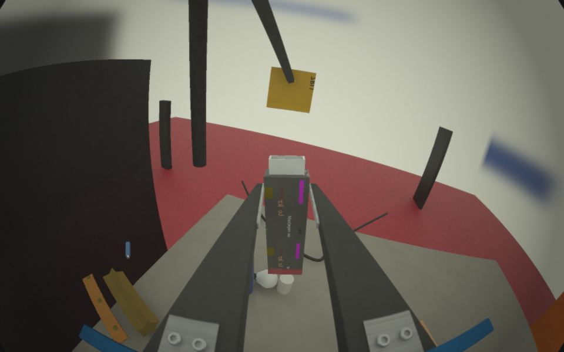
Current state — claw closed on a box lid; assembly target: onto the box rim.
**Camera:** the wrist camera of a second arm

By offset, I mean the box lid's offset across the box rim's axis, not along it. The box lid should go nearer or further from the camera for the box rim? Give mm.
Nearer, 9.8 mm.
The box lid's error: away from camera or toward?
Away from the camera.
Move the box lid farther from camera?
No
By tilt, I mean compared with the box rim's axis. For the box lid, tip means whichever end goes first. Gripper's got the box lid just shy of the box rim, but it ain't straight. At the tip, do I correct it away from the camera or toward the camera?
Toward
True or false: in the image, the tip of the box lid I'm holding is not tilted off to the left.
False
